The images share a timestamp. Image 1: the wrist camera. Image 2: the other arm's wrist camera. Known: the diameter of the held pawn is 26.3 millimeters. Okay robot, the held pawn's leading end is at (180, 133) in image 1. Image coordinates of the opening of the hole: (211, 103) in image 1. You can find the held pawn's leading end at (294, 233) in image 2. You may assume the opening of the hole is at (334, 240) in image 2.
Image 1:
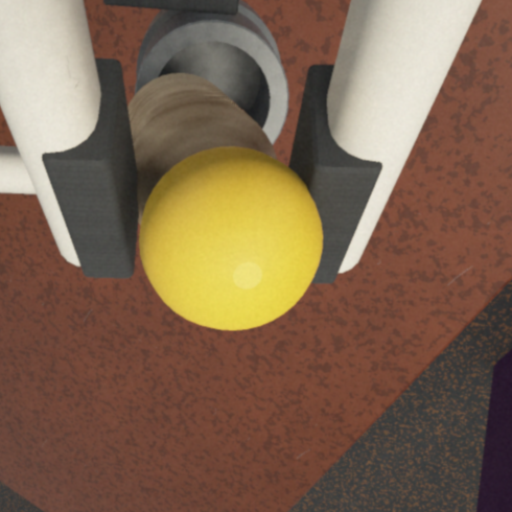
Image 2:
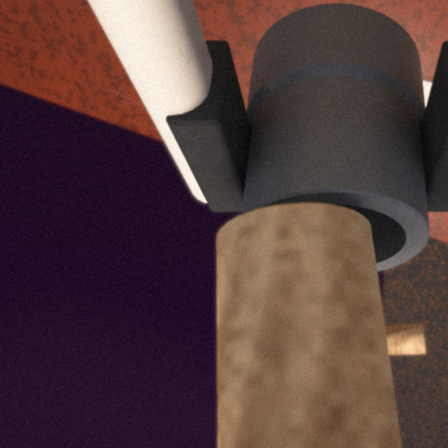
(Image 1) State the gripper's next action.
Tilt the held pawn's back end 6.5° left and 5.9° farther from the camera, pivoting on its leading end. Shift the held pawn 7 mm right and 6 mm closer to the camera. Then slide it straight in.
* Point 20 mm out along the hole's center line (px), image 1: (214, 129)
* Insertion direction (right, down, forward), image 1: [-0.03, -0.51, 0.86]
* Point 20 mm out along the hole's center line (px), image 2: (333, 348)
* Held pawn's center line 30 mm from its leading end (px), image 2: (308, 421)
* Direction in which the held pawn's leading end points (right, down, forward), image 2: [-0.10, -0.91, 0.40]
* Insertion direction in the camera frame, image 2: [0.01, -0.87, 0.49]
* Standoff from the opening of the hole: 2 mm
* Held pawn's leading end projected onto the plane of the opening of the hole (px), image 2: (295, 223)
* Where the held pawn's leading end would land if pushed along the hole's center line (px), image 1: (180, 130)

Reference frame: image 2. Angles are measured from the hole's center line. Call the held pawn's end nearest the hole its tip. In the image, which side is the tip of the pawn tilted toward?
Left

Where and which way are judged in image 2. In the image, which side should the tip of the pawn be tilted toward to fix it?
Right
